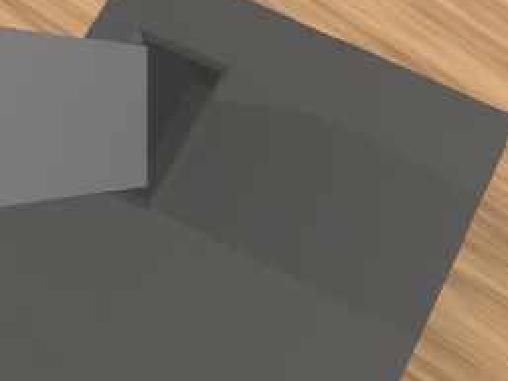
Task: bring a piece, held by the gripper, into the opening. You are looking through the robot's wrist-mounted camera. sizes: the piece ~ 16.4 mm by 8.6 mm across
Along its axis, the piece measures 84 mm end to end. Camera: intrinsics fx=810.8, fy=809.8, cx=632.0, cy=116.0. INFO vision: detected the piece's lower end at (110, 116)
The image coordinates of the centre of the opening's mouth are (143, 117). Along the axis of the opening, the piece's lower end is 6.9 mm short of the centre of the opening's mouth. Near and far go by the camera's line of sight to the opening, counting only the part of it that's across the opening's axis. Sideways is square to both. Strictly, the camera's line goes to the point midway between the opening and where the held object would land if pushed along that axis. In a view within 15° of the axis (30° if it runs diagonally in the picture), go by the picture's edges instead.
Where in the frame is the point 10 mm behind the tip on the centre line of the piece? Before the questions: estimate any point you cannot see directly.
(49, 116)
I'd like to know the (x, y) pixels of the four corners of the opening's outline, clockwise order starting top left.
(141, 37), (220, 71), (146, 200), (61, 167)
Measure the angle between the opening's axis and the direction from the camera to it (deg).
22°
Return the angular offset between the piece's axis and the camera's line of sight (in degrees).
33°
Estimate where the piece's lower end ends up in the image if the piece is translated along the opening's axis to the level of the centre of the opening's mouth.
(132, 128)
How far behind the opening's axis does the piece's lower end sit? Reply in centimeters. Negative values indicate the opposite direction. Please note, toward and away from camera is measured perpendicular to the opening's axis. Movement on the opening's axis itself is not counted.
0.03
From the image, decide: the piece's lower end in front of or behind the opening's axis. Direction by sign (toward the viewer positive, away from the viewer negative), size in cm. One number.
-0.03
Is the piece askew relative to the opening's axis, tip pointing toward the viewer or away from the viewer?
toward
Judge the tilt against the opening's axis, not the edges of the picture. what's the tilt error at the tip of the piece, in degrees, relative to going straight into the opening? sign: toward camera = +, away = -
+5°
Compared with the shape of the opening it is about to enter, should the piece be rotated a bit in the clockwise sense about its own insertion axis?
Yes
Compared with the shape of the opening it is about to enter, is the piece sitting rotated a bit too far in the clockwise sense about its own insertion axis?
No
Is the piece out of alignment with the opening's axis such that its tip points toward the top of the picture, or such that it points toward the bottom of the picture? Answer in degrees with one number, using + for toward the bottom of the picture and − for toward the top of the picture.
-17
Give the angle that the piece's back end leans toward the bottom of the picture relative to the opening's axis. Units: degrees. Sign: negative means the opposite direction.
17
